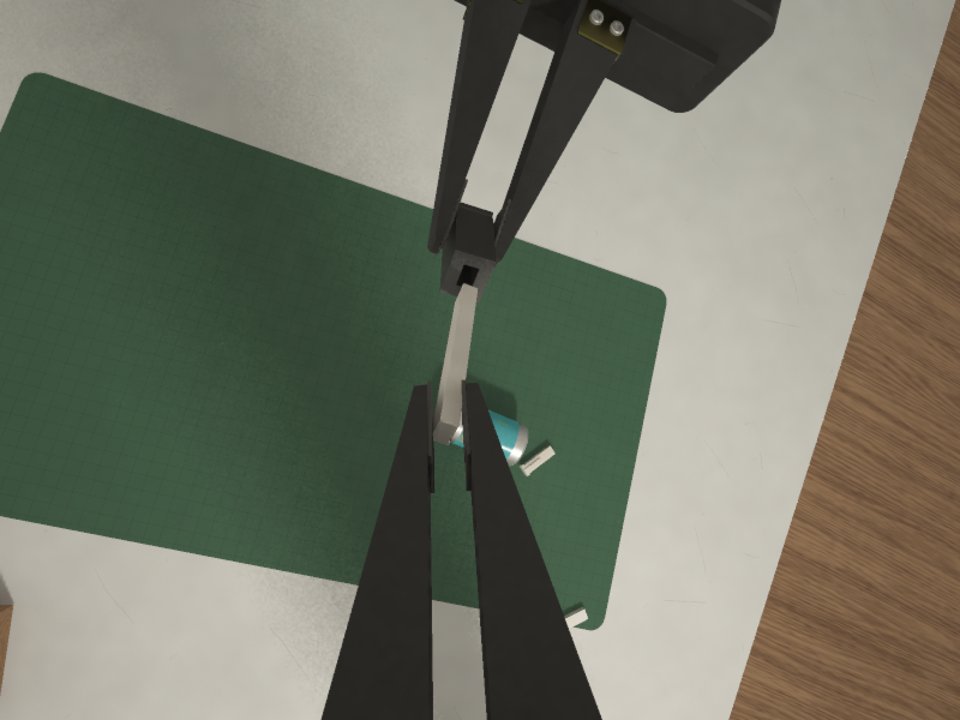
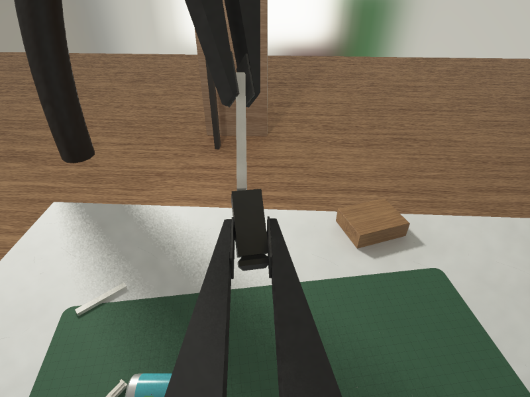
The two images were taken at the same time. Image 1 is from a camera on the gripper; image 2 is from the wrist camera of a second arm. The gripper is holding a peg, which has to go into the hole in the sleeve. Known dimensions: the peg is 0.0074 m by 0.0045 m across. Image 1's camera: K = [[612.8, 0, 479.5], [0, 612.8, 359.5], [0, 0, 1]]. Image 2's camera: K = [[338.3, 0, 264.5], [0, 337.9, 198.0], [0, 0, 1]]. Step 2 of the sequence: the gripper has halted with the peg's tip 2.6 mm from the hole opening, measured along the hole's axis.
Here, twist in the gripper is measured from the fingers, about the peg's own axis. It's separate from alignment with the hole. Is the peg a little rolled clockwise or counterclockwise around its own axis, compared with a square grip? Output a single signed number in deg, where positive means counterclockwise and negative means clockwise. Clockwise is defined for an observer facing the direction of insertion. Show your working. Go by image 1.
Across its leading end, its midline runs from (459, 292) to (473, 297)
Square in the fingers, that would run from (458, 294) to (474, 295)
So it's rolled about 21° clockwise
=> -21
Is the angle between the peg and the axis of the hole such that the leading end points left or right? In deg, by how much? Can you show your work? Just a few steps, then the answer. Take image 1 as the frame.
Leading end at (466, 294)
50 mm back along its center line: (447, 410)
If it were straight, that would be at (466, 415)
The difference has a component of 18.6 px left
At about 4.25 px/mm, that's 18.6 / 4.25 = 4.4 mm
Its rear end leans asin(4.4 / 50) = 5° that way, so its leading end points right
=> 5° right
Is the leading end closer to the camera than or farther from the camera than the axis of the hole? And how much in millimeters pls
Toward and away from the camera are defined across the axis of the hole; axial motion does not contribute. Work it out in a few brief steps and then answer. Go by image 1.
Image 1: leading end at (466, 294), hole at (467, 277)
Image 2: leading end at (241, 190), hole at (245, 194)
Let g be the gap along the axis, d the offset away from image 1's camera, and s the offset to the right in image 1
s ≈ -0.3 mm
In image 1 it looks 5.2 mm out along the axis: 0.55 g + 0.84 d = 5.2
In image 2 it looks 1.6 mm out along the axis: 0.98 g - 0.2 d + 0.09 s = 1.6
Solving: g = 2.6 mm, d = 4.5 mm
=> 4.5 mm farther
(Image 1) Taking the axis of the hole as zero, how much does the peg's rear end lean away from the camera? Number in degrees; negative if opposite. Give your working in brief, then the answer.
Leading end at (466, 294)
50 mm back along its center line: (447, 410)
If it were straight, that would be at (466, 415)
The difference has a component of 4.7 px closer to the camera
At about 2.98 px/mm, that's 4.7 / 2.98 = 1.6 mm
Its rear end leans asin(1.6 / 50) = 2° that way, so its leading end points farther from the camera
=> -2
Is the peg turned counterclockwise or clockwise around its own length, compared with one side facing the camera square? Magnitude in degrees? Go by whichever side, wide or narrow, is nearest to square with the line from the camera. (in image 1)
13° clockwise
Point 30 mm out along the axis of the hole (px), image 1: (467, 340)
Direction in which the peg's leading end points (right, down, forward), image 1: [0.07, -0.63, 0.78]
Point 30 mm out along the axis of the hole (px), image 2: (238, 130)
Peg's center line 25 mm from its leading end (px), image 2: (241, 139)
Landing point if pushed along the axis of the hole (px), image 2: (242, 196)
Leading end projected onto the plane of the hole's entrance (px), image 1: (466, 289)
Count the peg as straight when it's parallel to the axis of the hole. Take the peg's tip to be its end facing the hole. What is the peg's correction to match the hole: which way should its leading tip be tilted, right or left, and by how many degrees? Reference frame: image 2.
Right, 5 degrees
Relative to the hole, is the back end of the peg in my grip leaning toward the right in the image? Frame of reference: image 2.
Yes
